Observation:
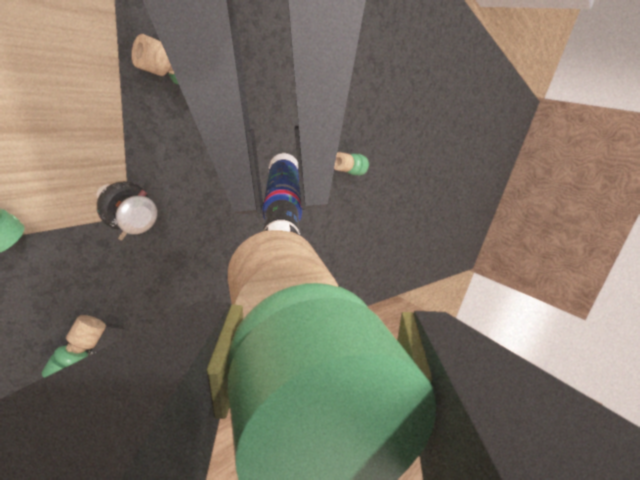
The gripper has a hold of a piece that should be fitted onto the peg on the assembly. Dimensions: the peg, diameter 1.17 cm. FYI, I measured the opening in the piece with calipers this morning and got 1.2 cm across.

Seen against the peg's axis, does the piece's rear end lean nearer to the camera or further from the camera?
nearer

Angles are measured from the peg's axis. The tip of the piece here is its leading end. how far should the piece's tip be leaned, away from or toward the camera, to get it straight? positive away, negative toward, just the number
-5°

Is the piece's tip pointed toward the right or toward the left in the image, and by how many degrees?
Toward the left, 12°

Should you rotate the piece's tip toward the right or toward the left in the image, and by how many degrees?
Toward the right, 12°

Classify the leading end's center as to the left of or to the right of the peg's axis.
left

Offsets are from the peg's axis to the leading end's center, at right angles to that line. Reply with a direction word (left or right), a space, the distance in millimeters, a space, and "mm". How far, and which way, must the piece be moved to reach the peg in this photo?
right 1.5 mm

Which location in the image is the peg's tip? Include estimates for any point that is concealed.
x=280, y=242

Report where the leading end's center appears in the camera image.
x=273, y=271

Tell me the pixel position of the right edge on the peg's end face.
x=293, y=242

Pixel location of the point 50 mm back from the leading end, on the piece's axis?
x=334, y=422

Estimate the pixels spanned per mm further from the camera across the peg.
2.9

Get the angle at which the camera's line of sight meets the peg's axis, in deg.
26°

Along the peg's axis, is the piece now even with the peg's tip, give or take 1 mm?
no

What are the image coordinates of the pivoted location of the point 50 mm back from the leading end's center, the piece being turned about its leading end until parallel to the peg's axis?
x=261, y=451

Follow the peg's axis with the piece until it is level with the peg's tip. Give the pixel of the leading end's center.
x=276, y=240

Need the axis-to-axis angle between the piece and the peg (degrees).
13°
